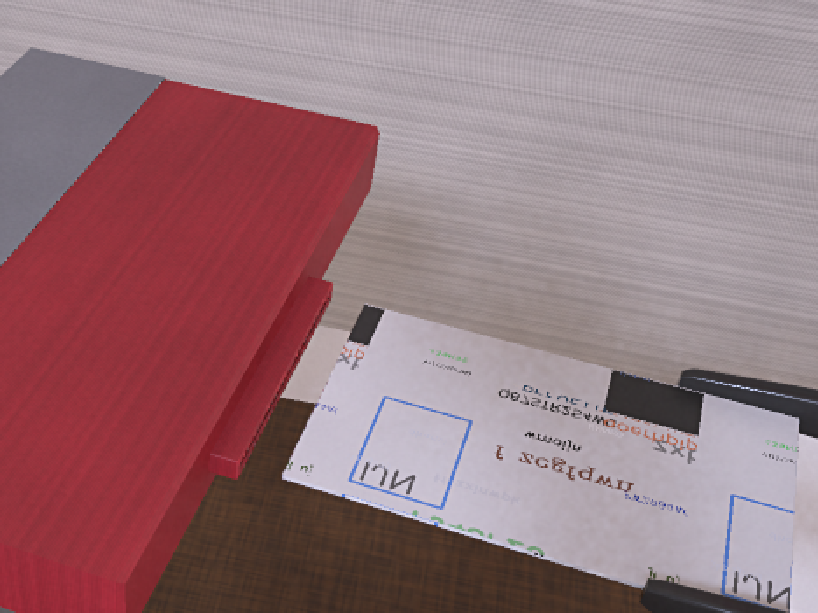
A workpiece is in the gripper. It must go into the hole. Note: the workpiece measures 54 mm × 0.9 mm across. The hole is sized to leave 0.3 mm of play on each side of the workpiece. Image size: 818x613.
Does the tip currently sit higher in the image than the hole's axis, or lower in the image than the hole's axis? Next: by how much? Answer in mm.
0 mm

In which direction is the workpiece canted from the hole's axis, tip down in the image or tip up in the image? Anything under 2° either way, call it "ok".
ok

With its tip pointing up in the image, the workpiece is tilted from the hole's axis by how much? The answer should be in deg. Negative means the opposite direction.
0
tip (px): (326, 384)
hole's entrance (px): (289, 374)
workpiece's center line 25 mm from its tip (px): (452, 420)
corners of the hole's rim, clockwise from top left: (329, 294), (329, 300), (242, 466), (243, 460)
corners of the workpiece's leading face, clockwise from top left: (362, 307), (362, 310), (283, 473), (284, 469)
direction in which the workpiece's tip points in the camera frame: [-0.93, -0.28, 0.25]
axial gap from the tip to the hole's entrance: 7 mm
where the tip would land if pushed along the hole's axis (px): (289, 374)
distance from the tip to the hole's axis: 0 mm
